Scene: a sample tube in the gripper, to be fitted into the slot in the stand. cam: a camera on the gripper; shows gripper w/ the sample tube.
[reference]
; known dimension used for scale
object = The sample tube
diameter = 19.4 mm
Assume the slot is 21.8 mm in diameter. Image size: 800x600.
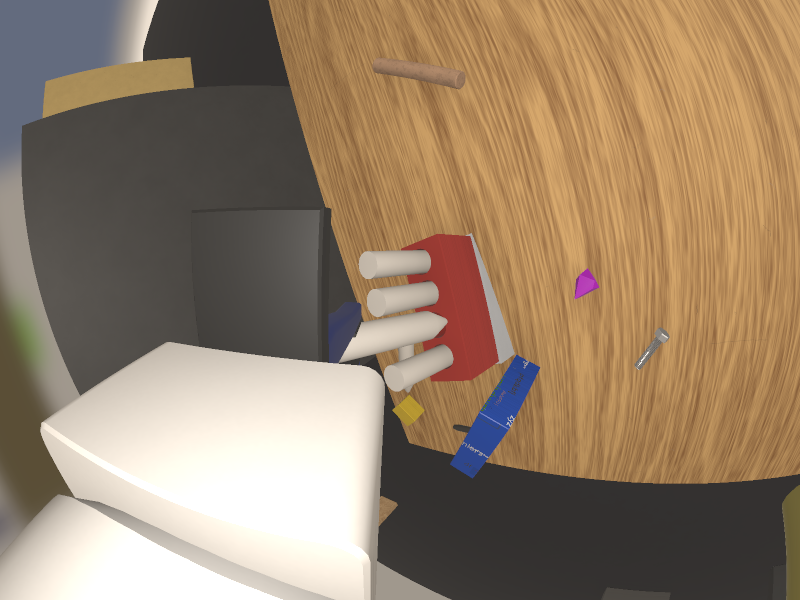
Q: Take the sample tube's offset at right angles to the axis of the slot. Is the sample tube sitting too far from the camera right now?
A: No

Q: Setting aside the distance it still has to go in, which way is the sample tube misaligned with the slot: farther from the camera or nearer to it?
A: Nearer

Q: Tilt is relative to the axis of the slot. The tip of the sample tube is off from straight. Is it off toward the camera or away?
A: toward

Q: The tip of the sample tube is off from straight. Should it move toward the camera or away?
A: away

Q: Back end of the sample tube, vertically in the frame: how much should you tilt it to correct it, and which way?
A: 3°, down
